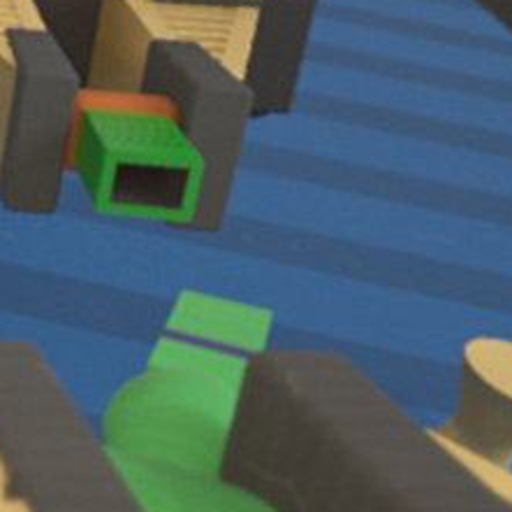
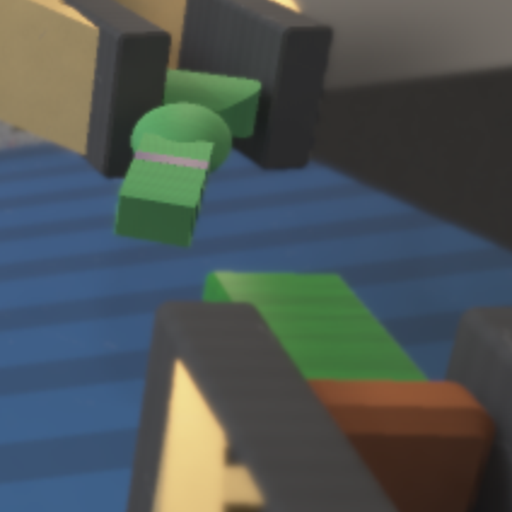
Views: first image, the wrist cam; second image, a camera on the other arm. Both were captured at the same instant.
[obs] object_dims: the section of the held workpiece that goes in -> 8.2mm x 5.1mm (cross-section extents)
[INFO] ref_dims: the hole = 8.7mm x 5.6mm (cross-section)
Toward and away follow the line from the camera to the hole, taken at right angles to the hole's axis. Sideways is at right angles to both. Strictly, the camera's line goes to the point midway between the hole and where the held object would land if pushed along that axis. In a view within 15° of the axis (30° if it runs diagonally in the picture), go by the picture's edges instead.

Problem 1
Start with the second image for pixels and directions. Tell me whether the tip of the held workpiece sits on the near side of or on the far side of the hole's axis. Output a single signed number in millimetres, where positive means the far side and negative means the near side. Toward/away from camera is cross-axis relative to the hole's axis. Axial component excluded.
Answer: +2.3

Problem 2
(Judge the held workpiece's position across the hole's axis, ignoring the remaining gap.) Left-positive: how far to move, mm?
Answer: -4.0 mm

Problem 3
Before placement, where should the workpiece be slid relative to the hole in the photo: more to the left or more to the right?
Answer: It should be slid more to the right.

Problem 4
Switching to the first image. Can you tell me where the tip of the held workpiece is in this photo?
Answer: x=222, y=322

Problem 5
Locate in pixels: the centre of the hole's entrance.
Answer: x=149, y=185

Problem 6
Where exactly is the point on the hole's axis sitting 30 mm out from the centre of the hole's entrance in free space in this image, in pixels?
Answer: x=214, y=287

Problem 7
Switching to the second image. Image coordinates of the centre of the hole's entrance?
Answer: x=266, y=316

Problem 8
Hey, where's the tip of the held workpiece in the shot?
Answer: x=153, y=221

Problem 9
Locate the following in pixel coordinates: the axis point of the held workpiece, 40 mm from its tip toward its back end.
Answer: x=193, y=106

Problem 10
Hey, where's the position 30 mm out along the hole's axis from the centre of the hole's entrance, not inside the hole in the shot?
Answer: x=172, y=182

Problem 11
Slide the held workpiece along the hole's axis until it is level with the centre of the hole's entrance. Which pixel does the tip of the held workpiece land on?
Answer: x=237, y=357

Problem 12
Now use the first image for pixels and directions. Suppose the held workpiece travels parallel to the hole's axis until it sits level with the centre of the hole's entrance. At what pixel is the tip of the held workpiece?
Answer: x=158, y=219

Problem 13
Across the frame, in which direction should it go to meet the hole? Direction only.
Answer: left

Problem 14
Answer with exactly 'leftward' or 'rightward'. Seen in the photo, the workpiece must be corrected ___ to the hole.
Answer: leftward
